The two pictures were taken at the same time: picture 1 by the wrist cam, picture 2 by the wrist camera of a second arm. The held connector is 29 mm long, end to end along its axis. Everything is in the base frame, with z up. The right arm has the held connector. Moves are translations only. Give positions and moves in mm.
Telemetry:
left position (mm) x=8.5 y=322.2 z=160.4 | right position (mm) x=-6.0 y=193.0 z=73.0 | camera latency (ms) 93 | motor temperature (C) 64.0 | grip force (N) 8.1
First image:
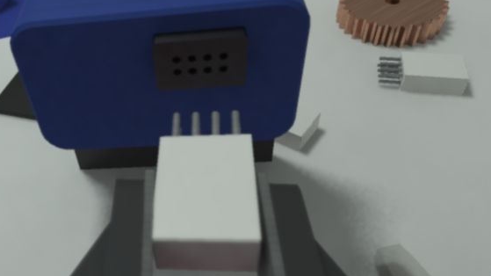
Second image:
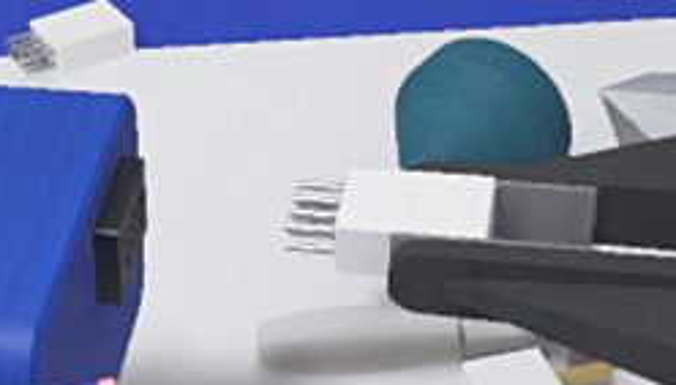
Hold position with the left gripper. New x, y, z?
x=8.5 y=322.2 z=160.4
